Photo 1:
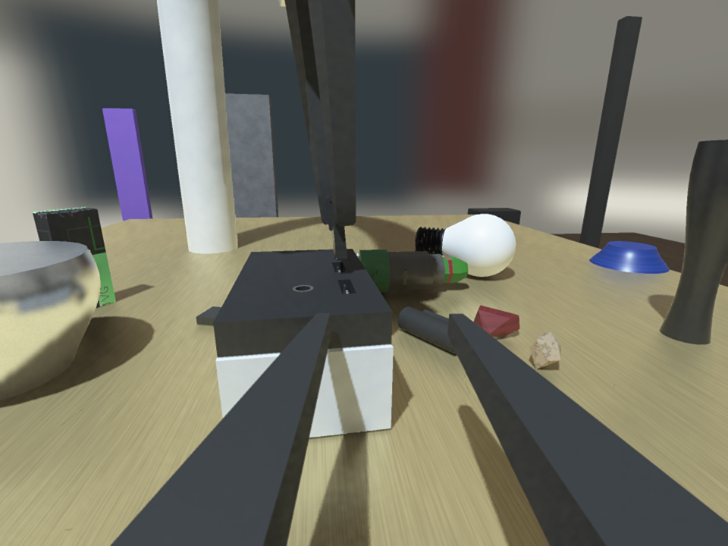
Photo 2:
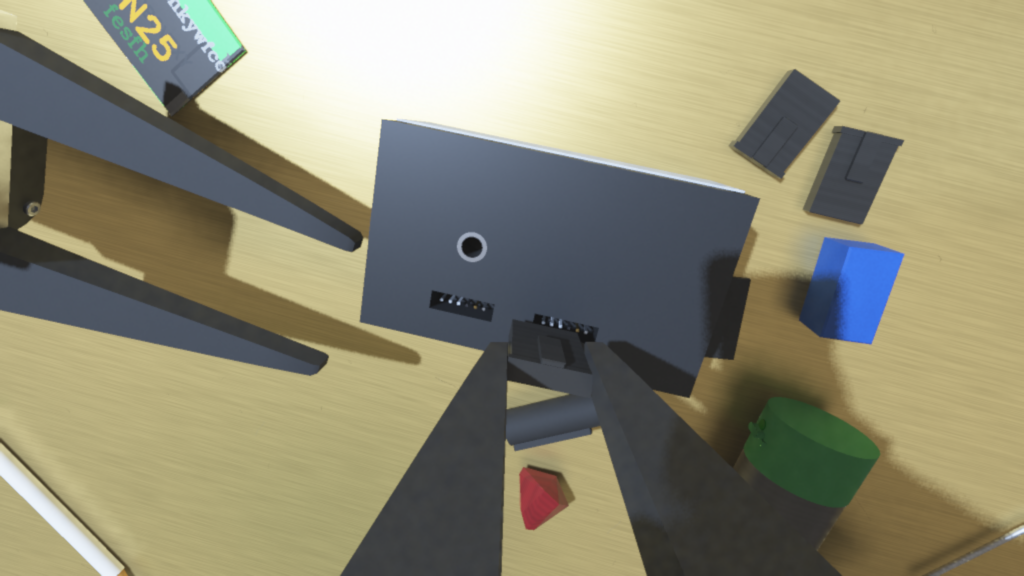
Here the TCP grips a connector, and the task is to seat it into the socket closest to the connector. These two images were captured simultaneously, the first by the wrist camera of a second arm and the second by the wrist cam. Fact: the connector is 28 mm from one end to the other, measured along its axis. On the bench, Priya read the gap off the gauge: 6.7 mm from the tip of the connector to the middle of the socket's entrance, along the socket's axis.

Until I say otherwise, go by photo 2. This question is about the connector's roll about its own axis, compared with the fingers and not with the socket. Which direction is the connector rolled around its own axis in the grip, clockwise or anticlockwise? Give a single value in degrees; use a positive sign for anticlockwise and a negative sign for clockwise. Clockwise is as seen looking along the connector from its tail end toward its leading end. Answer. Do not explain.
-13
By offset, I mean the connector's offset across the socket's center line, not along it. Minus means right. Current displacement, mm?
6 mm
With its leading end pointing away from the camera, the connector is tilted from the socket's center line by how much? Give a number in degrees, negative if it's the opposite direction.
3
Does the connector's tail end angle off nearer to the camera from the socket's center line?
Yes
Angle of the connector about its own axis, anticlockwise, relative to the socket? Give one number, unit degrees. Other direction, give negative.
-1
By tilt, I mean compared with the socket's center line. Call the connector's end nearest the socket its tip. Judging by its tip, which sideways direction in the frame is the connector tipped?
Left
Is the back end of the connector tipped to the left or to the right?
right
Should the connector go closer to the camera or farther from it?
Farther
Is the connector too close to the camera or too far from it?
Too close
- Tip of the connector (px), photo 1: (340, 256)
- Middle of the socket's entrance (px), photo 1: (338, 266)
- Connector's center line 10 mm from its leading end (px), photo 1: (338, 235)
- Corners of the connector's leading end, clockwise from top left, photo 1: (333, 254), (343, 253), (347, 258), (336, 260)
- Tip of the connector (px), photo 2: (542, 334)
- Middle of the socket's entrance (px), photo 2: (564, 329)
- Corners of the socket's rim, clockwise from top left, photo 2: (534, 313), (599, 327), (594, 345), (530, 331)
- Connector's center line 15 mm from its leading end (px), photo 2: (546, 355)
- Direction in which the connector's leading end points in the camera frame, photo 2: [0.01, -0.25, 0.97]
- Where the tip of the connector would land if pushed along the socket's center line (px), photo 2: (543, 325)
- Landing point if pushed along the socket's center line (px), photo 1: (340, 270)
